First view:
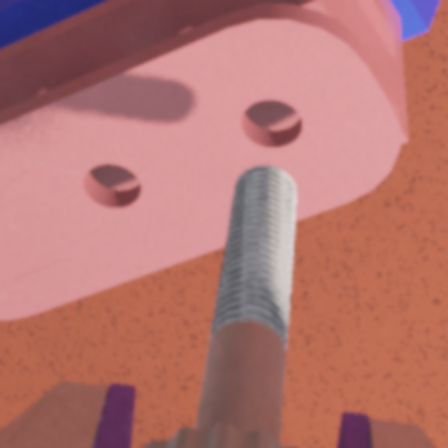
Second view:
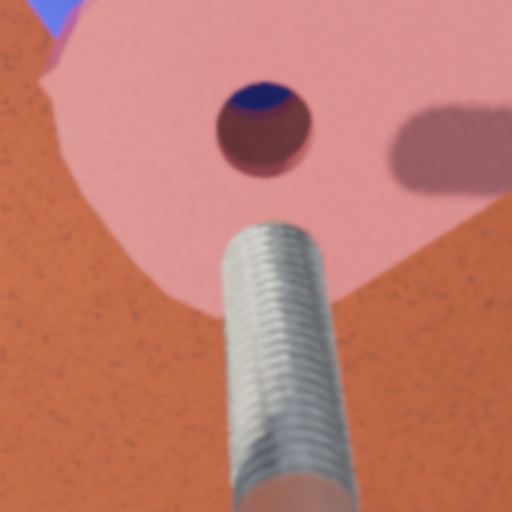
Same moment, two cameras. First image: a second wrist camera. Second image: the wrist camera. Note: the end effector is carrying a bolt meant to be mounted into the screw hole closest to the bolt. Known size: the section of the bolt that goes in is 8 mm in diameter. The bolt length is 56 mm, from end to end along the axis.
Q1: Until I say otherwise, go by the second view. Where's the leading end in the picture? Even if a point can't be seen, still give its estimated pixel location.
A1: (273, 262)
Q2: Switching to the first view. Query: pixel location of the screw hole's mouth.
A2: (271, 124)
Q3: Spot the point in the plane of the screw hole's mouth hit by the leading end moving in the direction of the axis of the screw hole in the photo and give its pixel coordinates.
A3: (274, 95)
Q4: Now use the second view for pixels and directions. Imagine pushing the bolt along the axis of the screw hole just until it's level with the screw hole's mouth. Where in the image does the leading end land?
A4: (266, 187)
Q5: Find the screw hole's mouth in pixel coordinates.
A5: (264, 130)
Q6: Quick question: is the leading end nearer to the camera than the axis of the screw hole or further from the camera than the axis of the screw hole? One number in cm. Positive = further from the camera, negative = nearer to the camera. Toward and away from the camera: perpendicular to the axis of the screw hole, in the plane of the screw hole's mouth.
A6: 0.51
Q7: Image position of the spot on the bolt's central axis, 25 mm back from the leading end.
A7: (292, 473)
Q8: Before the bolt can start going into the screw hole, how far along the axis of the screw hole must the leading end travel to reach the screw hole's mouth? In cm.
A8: 1.87 cm
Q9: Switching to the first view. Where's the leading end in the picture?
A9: (265, 191)
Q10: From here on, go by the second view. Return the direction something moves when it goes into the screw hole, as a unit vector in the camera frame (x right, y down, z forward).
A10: [-0.01, -0.41, 0.91]
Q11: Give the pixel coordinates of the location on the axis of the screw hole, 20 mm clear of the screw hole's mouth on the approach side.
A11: (272, 203)
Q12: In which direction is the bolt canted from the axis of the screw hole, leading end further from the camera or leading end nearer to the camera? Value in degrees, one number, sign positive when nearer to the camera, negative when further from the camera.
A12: 12
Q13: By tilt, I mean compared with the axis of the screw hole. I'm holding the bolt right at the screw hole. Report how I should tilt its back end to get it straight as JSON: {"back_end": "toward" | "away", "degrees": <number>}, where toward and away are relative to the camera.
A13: {"back_end": "toward", "degrees": 12}
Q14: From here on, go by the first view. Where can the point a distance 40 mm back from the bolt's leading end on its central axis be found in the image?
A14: (237, 430)
